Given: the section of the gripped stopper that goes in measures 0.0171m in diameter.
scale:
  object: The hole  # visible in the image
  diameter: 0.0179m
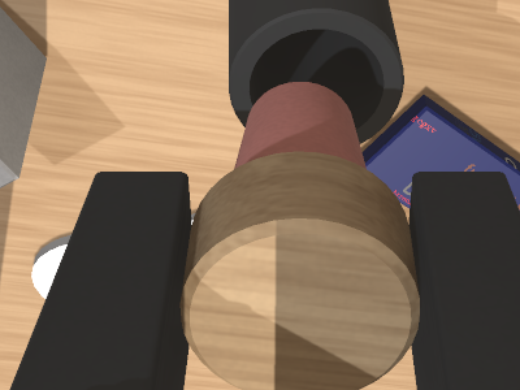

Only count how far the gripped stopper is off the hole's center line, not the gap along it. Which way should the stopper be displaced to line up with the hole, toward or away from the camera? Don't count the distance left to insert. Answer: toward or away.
toward
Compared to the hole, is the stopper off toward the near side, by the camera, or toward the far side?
Toward the far side, 0.8 mm.
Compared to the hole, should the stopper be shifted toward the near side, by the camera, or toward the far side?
Toward the near side, 0.8 mm.
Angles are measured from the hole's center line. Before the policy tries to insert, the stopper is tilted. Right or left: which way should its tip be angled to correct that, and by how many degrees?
Left, 2 degrees
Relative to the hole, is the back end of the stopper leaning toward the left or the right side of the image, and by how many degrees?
Toward the left side, 2 degrees
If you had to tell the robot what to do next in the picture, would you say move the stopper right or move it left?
I'd say move it right.
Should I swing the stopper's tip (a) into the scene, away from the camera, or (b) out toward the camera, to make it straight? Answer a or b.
b
